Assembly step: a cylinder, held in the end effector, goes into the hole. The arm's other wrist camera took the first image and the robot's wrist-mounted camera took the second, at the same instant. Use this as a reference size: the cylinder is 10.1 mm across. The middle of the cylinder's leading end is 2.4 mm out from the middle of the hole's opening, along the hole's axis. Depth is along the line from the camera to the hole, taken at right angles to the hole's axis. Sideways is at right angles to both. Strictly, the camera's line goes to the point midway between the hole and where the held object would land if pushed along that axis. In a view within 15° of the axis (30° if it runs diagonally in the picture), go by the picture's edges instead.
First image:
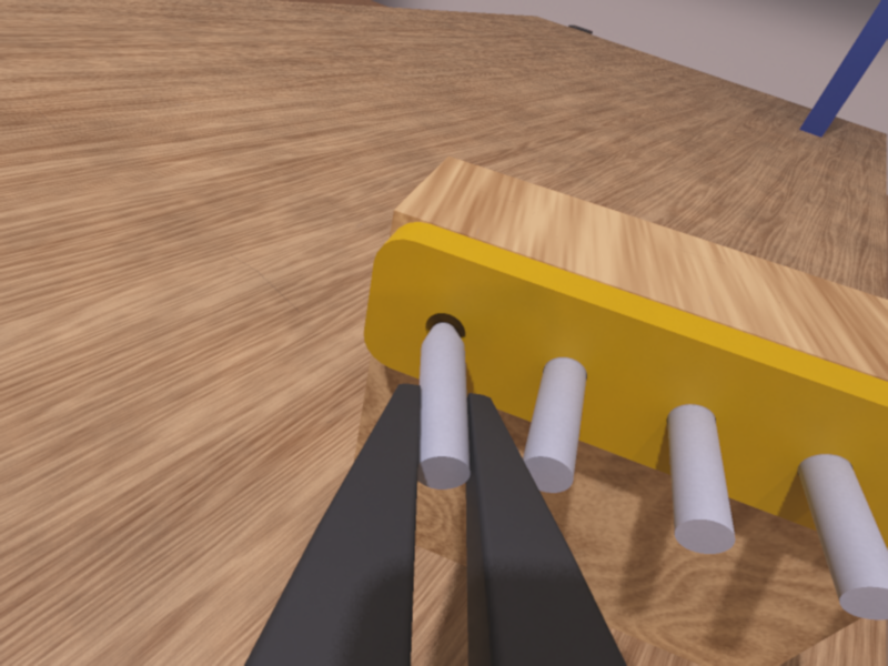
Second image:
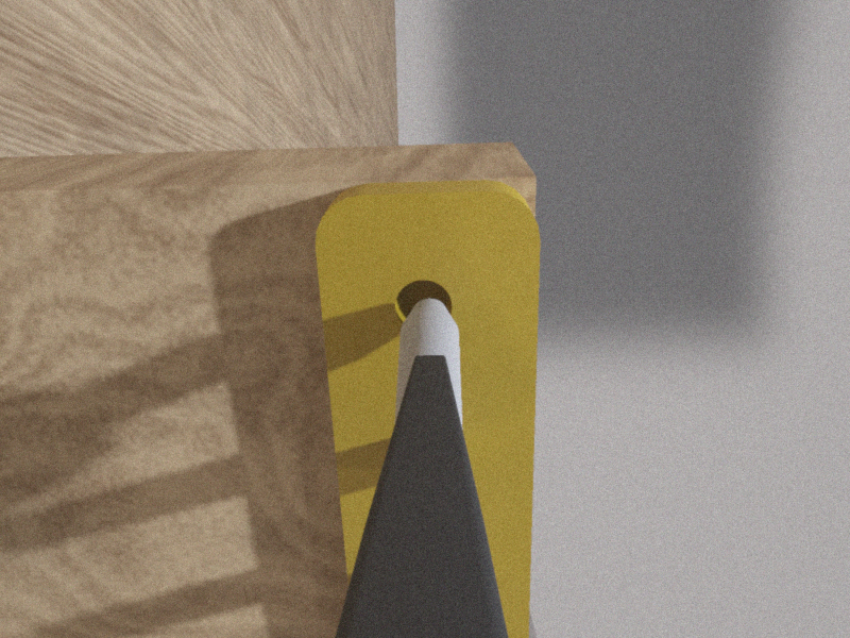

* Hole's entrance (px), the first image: (445, 330)
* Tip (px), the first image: (443, 332)
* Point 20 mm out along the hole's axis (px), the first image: (418, 381)
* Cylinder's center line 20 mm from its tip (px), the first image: (442, 392)
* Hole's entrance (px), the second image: (423, 306)
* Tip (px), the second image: (429, 311)
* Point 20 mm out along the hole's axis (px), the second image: (420, 353)
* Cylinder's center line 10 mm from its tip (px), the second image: (429, 348)
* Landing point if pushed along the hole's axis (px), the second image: (429, 306)
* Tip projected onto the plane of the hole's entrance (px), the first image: (446, 327)
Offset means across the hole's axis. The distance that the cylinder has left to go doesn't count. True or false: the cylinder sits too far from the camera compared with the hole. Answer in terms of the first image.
False
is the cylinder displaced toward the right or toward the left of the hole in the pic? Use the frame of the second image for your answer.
toward the right
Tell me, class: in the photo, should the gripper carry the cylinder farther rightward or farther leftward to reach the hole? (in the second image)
It should carry it farther leftward.
